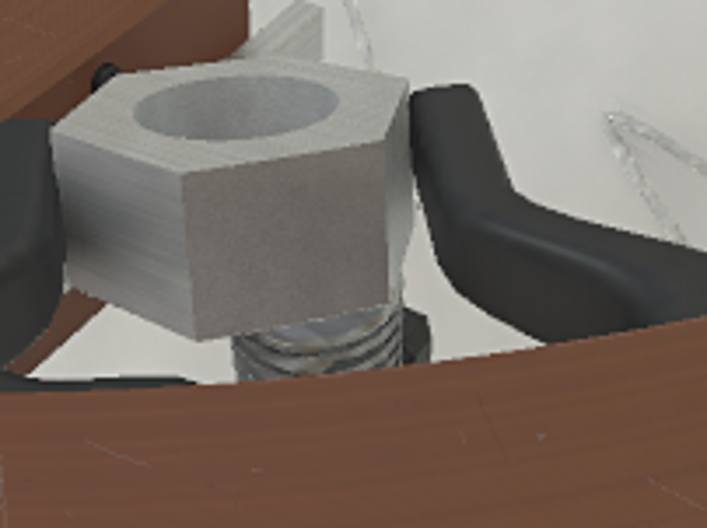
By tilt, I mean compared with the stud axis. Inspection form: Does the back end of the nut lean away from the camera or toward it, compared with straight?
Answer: The back end leans 19° away from the camera.

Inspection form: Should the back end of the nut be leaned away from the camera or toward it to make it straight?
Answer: The back end should be leaned 19° toward the camera.

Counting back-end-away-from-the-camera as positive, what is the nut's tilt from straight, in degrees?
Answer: 19 degrees

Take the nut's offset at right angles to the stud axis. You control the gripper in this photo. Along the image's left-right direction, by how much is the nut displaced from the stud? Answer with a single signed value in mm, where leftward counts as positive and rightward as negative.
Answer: +7 mm

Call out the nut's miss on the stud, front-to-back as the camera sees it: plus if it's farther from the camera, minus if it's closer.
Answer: -5 mm

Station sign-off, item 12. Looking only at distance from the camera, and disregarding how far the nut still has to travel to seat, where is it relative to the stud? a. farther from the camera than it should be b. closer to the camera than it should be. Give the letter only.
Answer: b
